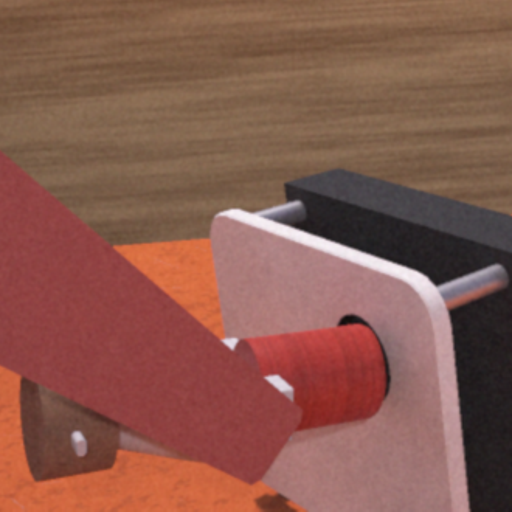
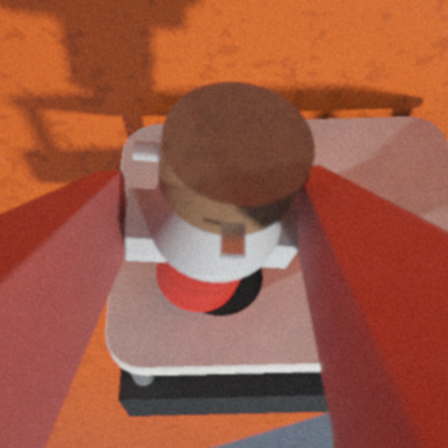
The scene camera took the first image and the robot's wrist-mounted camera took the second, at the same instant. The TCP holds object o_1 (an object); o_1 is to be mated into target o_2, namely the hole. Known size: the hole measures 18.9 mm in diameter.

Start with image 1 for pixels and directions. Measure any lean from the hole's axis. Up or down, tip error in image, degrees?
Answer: Down 13°

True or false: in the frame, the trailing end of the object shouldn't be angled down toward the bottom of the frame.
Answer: False

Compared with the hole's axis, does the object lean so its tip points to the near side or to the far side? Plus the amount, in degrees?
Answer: Near side, 5°

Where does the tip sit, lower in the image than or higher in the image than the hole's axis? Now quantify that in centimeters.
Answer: Lower, 0.25 cm

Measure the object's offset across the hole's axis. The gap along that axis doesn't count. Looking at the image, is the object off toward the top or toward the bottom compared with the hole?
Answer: It's off toward the bottom of the image.

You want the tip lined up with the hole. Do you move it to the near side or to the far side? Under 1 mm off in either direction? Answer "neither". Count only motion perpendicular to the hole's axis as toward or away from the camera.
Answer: Far side

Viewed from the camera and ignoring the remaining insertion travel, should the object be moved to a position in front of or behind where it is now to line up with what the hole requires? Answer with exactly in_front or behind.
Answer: behind

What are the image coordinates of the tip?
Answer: (366, 370)

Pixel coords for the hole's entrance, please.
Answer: (362, 359)

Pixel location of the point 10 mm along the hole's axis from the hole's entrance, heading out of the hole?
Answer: (318, 376)

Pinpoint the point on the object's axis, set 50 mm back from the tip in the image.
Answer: (90, 412)

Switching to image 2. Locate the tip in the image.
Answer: (197, 273)

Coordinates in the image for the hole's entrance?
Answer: (221, 278)

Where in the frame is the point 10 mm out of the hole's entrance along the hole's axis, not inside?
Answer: (219, 256)

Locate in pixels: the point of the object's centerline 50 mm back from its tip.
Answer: (230, 171)

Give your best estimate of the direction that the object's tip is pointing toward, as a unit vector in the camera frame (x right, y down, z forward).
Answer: [-0.16, 0.35, 0.92]

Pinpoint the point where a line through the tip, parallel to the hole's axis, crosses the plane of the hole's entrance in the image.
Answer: (198, 278)

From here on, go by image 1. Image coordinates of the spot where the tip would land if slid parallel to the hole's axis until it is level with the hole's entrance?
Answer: (377, 366)

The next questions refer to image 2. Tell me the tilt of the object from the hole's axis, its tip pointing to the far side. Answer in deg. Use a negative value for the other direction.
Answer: 11

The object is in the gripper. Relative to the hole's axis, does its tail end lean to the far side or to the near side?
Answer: Near side

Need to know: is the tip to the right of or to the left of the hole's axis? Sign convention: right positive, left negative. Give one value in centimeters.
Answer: -0.53

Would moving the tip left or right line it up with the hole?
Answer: Right
